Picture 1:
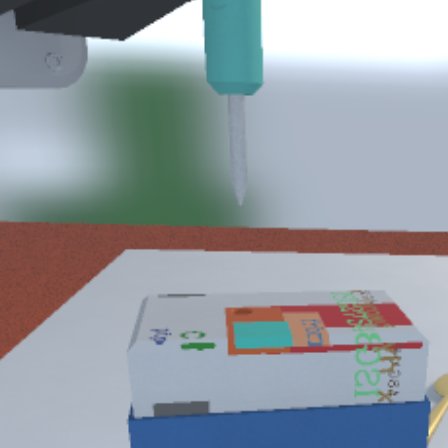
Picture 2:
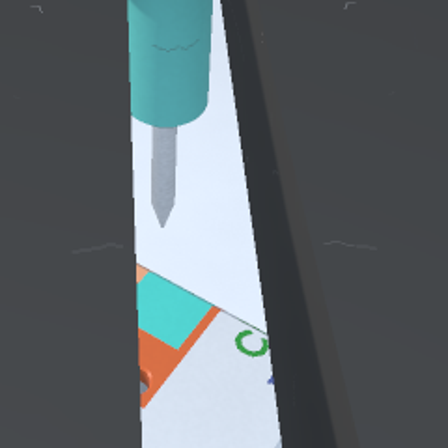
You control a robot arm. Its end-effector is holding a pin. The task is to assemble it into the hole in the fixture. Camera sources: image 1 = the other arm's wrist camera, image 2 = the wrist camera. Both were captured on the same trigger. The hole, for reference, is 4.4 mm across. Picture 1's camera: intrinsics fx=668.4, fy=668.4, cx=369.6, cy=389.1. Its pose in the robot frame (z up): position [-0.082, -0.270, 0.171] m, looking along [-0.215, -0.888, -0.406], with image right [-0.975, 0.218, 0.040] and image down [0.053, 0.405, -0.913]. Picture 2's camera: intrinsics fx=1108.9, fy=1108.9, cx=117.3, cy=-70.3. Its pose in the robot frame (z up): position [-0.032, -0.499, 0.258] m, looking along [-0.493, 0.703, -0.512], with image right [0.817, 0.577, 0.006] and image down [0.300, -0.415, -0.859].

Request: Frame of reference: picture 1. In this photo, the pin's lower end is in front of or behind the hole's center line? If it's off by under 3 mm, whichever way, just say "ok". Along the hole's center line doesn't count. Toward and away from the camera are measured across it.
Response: In front
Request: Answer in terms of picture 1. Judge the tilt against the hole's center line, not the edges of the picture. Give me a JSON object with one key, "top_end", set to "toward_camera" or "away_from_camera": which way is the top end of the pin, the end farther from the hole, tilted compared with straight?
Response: {"top_end": "away_from_camera"}
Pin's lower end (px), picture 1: (240, 205)
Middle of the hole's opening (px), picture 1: (242, 311)
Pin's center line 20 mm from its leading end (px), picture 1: (235, 96)
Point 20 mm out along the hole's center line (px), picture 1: (238, 219)
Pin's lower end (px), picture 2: (162, 226)
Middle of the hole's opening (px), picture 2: (134, 379)
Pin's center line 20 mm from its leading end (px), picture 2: (164, 111)
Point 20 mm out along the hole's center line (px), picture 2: (136, 279)
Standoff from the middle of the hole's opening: 0.0239 m
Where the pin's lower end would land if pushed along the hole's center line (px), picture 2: (157, 347)
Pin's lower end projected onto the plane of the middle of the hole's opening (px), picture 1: (245, 320)
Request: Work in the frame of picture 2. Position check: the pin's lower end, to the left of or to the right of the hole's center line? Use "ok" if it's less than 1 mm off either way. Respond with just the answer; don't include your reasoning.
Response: Right
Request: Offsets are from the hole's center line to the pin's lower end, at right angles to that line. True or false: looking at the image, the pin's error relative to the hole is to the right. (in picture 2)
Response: True
